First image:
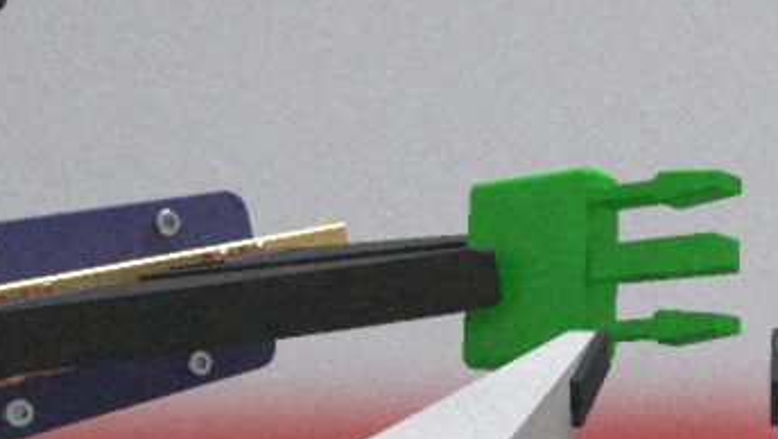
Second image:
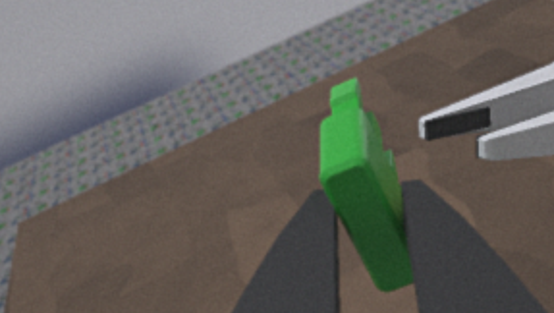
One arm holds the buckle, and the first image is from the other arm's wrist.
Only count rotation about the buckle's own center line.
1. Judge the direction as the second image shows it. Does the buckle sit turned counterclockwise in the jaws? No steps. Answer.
Yes

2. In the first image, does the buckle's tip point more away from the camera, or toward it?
Toward

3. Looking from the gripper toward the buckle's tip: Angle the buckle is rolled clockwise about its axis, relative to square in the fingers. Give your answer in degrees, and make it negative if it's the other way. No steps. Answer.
-18

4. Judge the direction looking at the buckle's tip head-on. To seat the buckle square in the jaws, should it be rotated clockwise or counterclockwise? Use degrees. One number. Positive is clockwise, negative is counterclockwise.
-18

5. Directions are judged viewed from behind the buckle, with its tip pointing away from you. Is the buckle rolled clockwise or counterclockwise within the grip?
Counterclockwise
